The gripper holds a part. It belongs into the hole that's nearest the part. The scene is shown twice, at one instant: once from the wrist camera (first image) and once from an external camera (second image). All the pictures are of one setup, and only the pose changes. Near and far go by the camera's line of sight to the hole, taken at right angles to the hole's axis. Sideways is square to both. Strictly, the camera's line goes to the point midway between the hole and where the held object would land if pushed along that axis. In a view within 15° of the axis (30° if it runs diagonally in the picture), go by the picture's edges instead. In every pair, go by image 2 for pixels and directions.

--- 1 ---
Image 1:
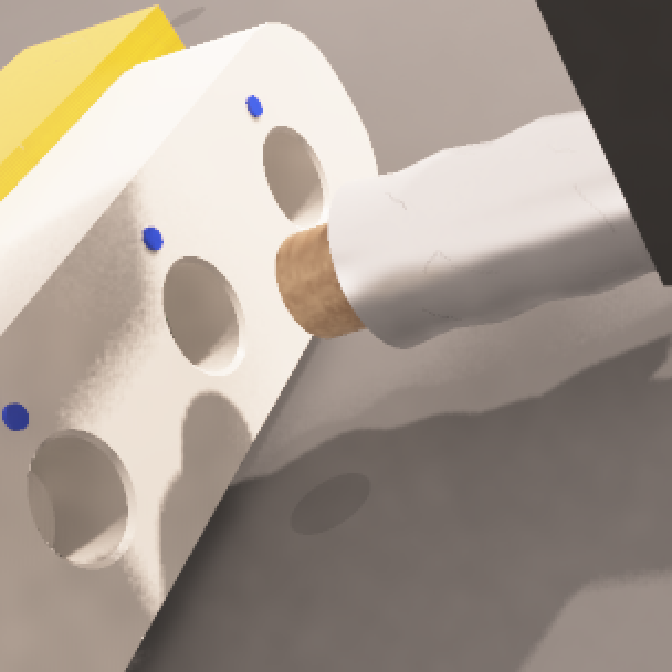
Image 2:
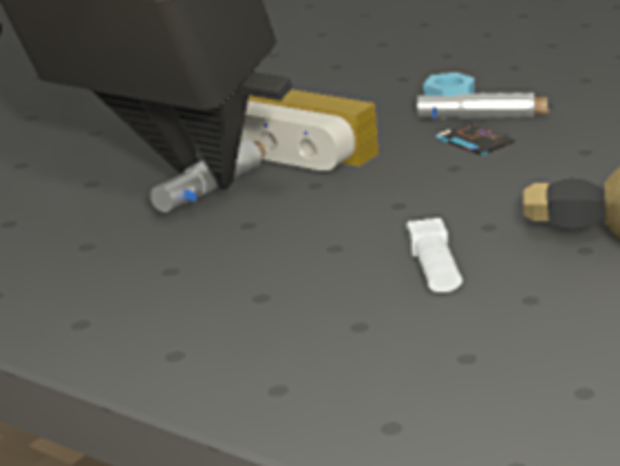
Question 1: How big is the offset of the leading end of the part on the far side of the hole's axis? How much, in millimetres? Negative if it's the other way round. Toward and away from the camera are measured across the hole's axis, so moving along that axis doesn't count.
-0.9
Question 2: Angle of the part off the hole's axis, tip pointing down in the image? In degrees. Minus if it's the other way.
2
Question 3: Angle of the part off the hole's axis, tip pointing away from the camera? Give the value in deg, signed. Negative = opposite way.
1
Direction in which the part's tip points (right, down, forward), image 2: [0.40, -0.36, 0.84]

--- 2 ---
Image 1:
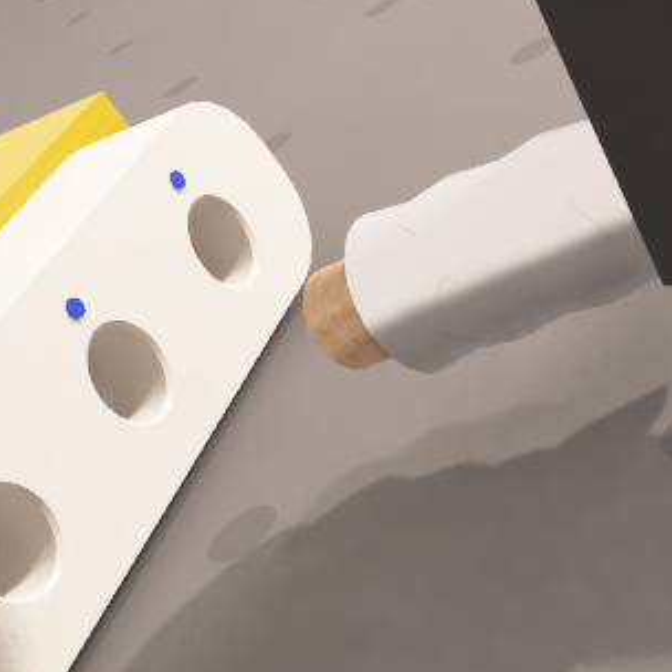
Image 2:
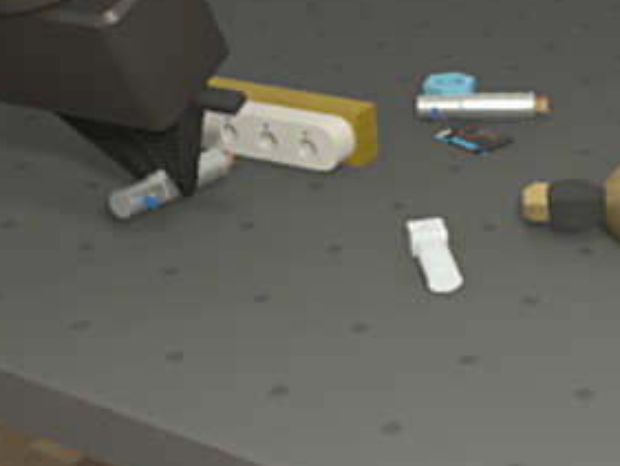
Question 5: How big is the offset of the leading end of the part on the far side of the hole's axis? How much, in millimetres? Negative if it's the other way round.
3.6
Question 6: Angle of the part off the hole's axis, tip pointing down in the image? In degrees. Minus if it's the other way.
5
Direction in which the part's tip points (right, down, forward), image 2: [0.42, -0.32, 0.85]

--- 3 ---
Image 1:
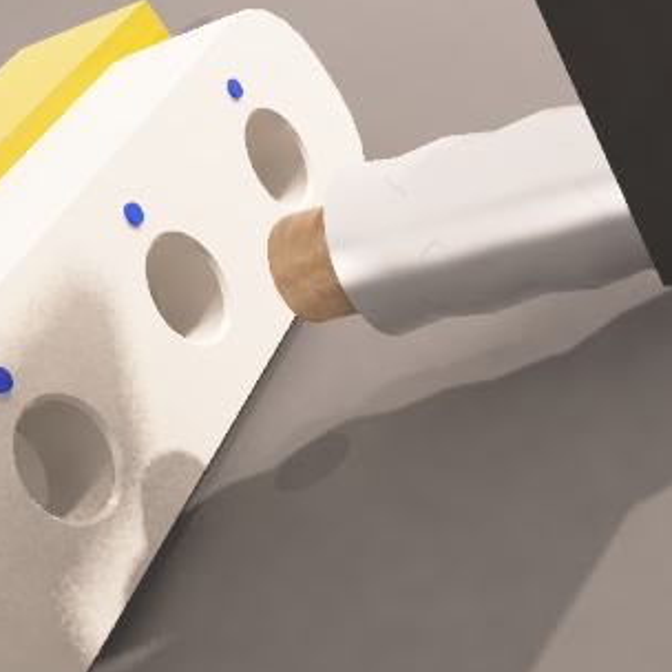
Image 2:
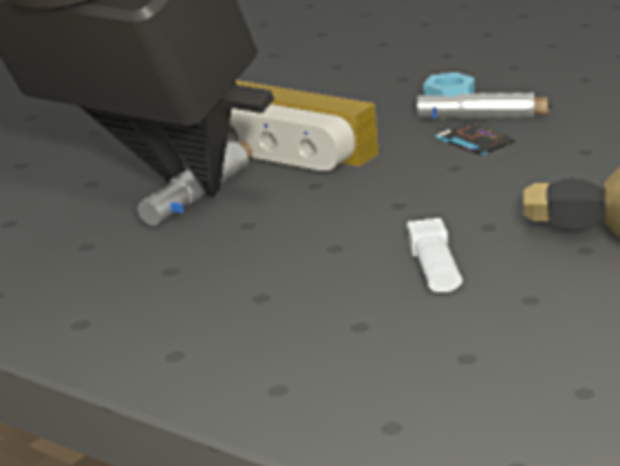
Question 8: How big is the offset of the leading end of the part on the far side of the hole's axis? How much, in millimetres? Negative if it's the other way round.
3.0
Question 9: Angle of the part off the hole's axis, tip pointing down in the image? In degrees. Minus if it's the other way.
-2
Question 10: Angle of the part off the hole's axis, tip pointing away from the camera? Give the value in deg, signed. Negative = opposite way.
-2
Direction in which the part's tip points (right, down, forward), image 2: [0.40, -0.45, 0.80]

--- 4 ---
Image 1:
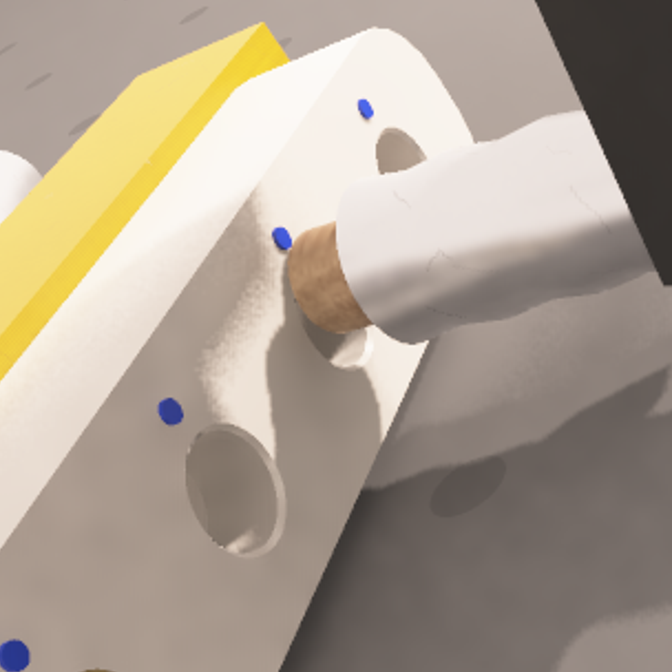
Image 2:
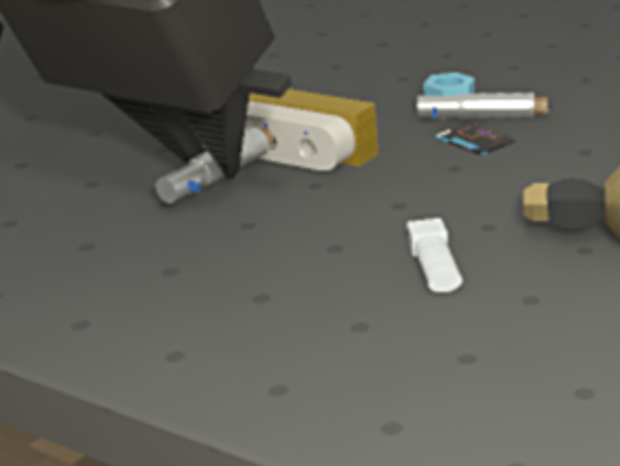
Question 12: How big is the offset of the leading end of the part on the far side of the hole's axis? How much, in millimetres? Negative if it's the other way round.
-1.8
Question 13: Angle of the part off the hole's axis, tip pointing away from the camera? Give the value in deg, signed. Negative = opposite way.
-3
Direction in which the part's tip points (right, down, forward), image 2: [0.46, -0.40, 0.79]

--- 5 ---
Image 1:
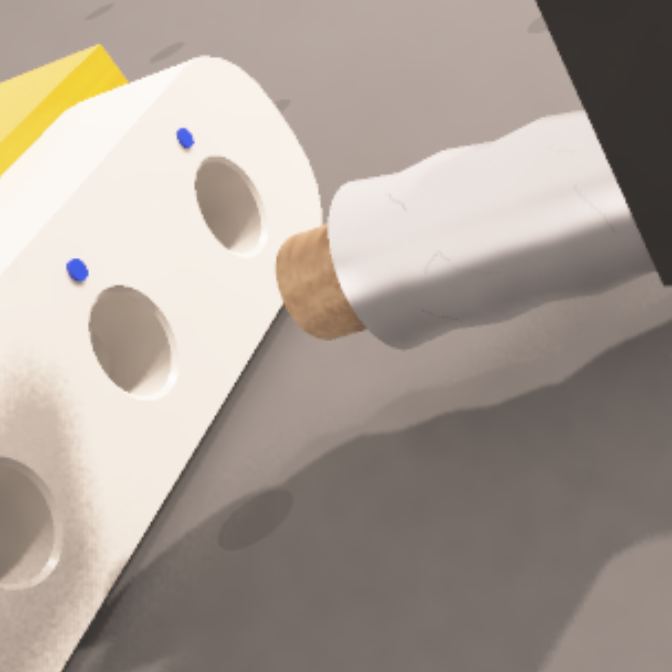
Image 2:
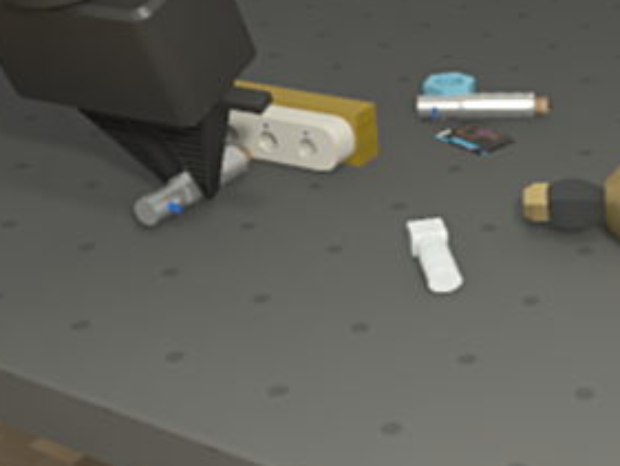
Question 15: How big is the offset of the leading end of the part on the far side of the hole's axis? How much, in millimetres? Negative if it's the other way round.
0.0
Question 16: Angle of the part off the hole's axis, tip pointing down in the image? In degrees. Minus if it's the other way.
0
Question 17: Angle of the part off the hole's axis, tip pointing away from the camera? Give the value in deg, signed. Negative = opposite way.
0
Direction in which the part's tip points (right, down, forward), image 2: [0.40, -0.40, 0.82]

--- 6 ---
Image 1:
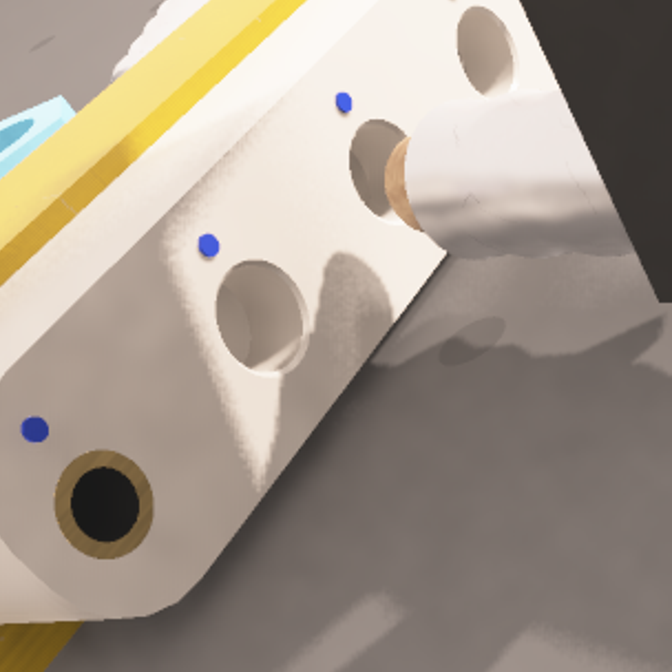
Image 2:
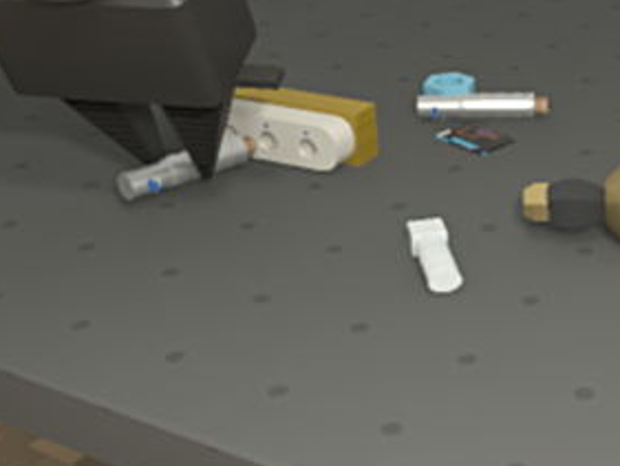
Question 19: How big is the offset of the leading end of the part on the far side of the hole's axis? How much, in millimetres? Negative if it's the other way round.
3.9
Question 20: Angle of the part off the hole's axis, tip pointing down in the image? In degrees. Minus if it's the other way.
10
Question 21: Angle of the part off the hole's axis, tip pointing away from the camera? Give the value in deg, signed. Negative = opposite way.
-12
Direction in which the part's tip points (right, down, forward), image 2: [0.63, -0.31, 0.71]
